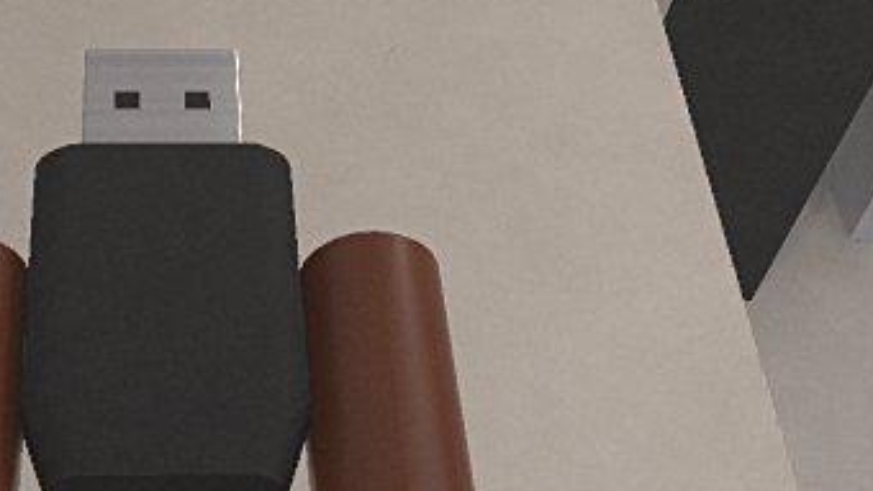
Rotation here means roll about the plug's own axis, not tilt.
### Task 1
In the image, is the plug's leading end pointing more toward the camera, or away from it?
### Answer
away
